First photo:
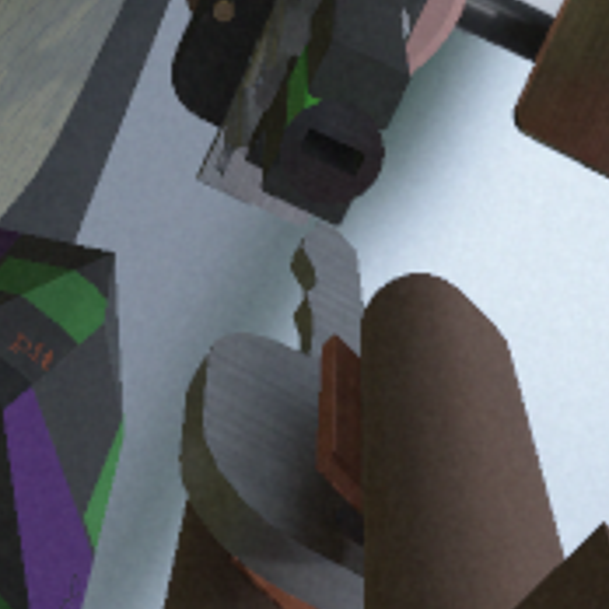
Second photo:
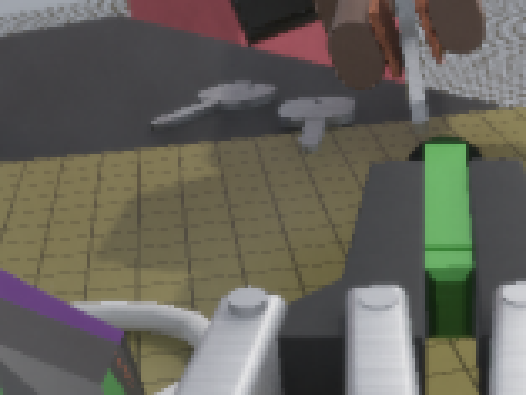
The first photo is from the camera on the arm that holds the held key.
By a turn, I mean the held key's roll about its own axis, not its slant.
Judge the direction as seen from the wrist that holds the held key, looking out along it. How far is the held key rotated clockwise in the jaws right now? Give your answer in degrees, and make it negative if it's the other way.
-14
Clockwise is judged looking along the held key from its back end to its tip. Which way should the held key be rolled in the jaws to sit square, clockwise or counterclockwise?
clockwise
